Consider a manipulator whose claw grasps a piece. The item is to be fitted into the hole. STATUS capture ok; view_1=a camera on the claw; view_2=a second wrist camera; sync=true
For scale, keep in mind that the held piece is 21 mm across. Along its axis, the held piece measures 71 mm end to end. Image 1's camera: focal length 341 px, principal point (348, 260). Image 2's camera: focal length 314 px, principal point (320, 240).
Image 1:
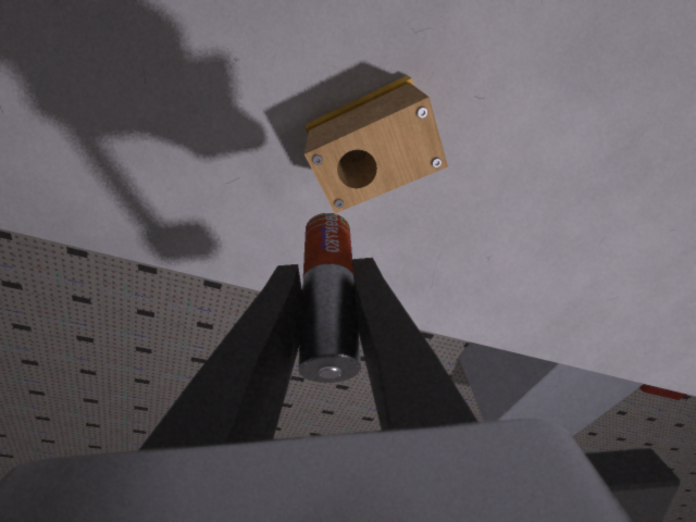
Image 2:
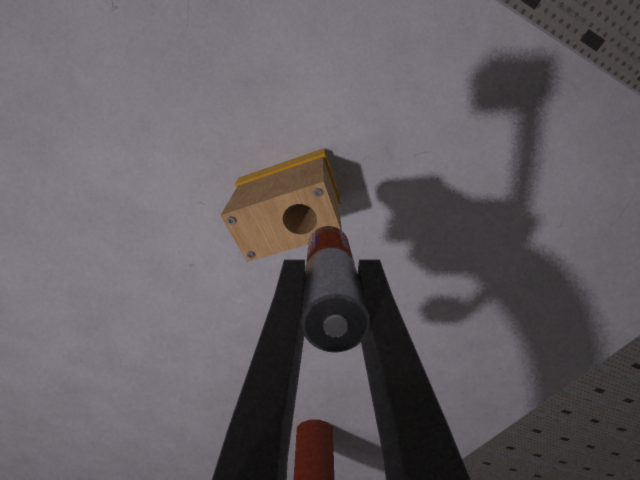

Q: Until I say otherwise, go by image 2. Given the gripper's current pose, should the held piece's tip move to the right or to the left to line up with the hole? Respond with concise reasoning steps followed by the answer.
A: Tip at (328, 245), hole at (299, 219)
Gap along the axis ≈ 47.7 mm
Pushed straight in, it lands at (326, 205)
Its miss has a component of 26.2 px to the right
Scale that way ≈ 1.53 px/mm
Offset = 26.2 / 1.53 = 17.1 mm
Final answer: left
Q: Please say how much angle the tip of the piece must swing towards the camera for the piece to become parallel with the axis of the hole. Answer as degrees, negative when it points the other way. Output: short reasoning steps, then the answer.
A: Tip at (328, 245)
50 mm back along its center line: (332, 292)
If it were straight, that would be at (331, 316)
The difference has a component of 21.4 px nearer to the camera
At about 2.0 px/mm, that's 21.4 / 2.0 = 10.7 mm
Its back end leans asin(10.7 / 50) = 12° that way, so its tip points further from the camera
Final answer: +12
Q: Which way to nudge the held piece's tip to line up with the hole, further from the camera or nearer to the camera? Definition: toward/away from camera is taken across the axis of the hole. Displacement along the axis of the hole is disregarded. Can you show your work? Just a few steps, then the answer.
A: Image 2: tip at (328, 245), hole at (299, 219)
Image 1: tip at (327, 229), hole at (357, 169)
Let g be the gap along the axis, d the offset away from image 2's camera, and s the offset to the right in image 2
s ≈ 17.1 mm
In image 2 it looks 11.3 mm out along the axis: 0.47 g + 0.88 d - 0.08 s = 11.3
In image 1 it looks 24.3 mm out along the axis: 0.35 g - 0.93 d - 0.15 s = 24.3
Solving: g = 47.5 mm, d = -11.0 mm
Final answer: further
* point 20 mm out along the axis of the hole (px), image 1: (359, 183)
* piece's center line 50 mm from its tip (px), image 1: (329, 319)
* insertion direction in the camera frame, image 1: [-0.04, -0.57, 0.82]
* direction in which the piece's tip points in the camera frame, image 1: [-0.05, -0.73, 0.68]
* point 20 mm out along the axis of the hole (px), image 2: (298, 235)
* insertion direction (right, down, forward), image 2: [0.00, -0.52, 0.85]
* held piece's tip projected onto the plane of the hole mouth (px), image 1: (328, 189)
